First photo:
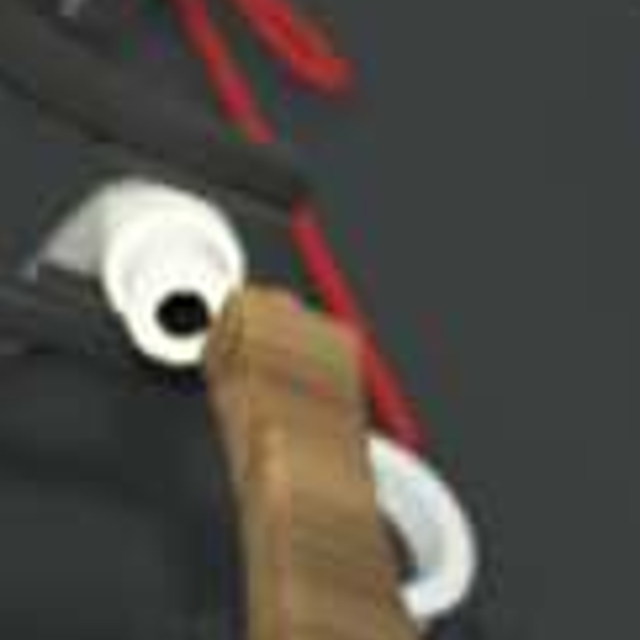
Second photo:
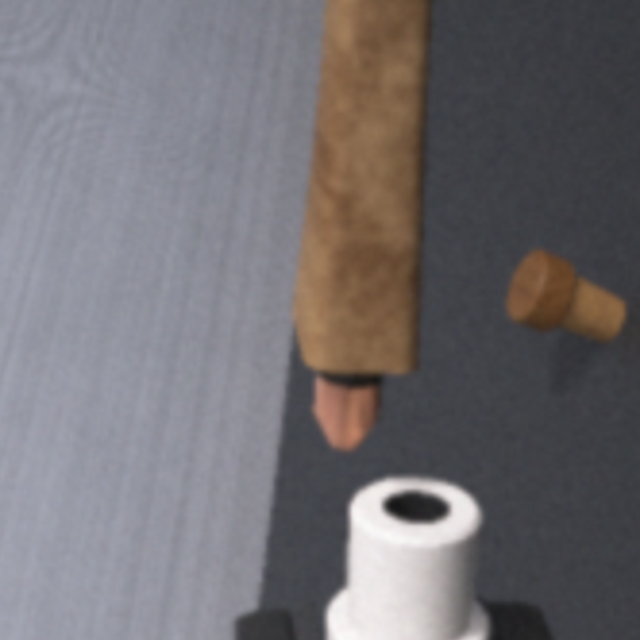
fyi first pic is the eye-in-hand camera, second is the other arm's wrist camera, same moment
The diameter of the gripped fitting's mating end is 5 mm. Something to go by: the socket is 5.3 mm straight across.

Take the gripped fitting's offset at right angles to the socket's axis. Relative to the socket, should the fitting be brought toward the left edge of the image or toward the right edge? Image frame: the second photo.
It should be brought toward the right edge.
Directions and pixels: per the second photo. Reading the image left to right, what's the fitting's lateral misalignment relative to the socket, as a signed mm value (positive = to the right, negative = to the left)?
-5.7 mm
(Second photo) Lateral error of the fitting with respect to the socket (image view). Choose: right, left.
Left
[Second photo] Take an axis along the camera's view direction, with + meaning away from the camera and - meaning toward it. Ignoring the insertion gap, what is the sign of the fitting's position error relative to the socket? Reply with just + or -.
+
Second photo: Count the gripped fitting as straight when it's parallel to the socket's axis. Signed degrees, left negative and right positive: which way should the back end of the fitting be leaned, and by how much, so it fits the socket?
-3°
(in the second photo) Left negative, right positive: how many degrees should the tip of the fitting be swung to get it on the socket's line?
3°
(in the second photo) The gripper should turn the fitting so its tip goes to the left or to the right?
So the tip goes to the right.
